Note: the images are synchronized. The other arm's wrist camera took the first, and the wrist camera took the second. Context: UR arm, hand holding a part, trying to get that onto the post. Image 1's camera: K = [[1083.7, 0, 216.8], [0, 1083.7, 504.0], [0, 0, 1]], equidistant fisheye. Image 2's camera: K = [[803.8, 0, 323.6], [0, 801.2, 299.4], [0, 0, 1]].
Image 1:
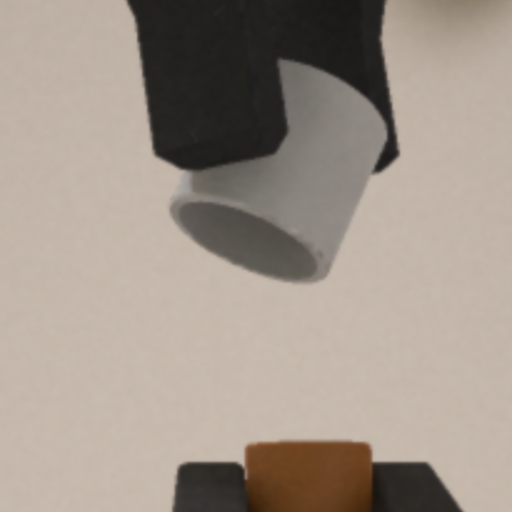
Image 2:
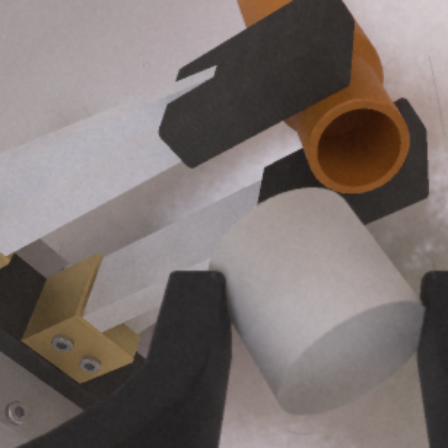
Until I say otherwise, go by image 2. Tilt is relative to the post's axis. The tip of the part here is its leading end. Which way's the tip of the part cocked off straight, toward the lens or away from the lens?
Toward
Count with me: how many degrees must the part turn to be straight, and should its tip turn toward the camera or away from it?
21 degrees, away from the camera.
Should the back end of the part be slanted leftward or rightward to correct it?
It should be slanted leftward.
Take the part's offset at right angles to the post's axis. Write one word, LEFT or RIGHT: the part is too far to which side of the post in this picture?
LEFT
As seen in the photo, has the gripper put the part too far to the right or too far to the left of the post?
It has put it too far to the left.
